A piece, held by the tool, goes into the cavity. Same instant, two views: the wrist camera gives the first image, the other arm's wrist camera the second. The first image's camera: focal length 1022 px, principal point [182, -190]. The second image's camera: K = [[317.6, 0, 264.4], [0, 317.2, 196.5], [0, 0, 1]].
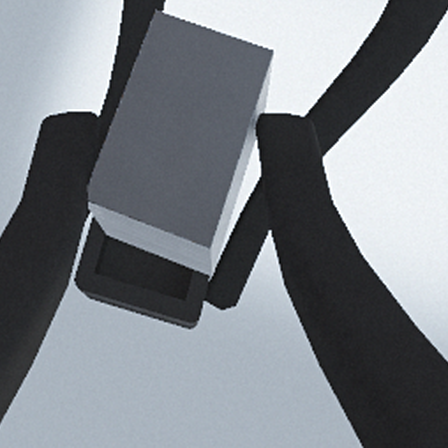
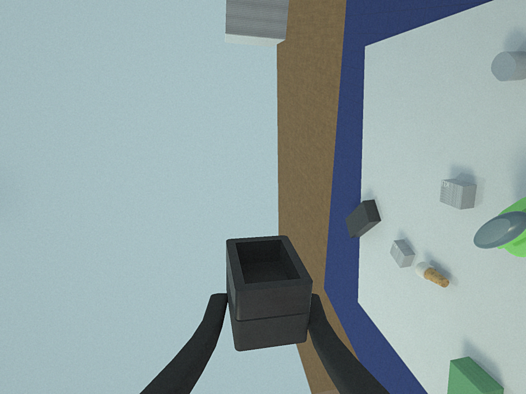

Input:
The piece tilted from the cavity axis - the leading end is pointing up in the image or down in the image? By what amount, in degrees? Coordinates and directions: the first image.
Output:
down, 1 degree
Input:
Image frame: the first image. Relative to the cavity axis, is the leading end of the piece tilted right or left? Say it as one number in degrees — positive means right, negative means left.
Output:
2
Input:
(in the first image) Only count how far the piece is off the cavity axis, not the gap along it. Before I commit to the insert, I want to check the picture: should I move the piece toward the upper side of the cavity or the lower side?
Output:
Move it toward the upper side in the picture.
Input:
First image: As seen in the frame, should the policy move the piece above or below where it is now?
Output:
Above
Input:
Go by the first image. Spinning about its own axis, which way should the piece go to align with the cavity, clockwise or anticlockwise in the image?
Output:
It should go anticlockwise.
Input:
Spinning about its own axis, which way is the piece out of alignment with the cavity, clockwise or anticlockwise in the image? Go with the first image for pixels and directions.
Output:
It's out clockwise.
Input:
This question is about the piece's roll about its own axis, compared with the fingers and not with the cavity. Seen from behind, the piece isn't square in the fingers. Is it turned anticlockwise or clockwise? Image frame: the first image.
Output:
clockwise
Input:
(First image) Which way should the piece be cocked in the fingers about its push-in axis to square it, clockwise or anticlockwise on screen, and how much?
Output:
anticlockwise, 20°
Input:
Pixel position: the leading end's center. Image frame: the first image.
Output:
[188, 170]
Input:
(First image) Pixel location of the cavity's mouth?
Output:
[158, 216]
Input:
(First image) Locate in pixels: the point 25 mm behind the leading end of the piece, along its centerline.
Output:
[182, 127]
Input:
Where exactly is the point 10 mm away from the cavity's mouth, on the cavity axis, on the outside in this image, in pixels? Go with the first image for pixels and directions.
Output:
[157, 208]
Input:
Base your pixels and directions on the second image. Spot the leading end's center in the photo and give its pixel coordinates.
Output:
[251, 41]
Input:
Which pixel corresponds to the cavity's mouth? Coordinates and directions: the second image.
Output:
[265, 259]
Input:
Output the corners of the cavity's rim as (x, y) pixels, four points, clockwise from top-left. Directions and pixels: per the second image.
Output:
[235, 242], [280, 239], [301, 278], [245, 283]
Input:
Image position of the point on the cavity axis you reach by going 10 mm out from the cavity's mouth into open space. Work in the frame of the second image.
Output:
[266, 233]
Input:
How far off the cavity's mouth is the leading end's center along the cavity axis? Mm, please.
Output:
67.6 mm
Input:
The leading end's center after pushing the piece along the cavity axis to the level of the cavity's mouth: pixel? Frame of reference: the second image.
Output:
[247, 257]
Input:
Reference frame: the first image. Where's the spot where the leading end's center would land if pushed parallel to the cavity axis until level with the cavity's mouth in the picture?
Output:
[184, 235]
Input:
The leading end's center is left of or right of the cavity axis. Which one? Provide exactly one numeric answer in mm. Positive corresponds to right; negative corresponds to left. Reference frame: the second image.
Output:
-6.0
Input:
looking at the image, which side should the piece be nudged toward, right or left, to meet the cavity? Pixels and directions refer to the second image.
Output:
right
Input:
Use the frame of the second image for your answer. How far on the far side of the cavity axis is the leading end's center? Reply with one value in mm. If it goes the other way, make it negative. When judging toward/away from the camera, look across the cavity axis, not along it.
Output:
0.8
